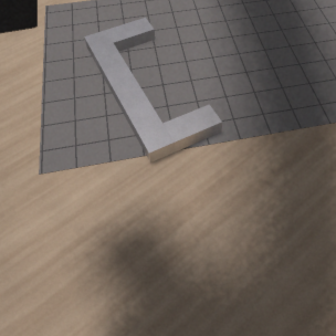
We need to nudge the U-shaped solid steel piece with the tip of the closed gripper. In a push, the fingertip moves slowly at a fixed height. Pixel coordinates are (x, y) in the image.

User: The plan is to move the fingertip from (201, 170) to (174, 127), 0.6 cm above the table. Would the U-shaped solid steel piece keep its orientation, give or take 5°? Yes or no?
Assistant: Yes
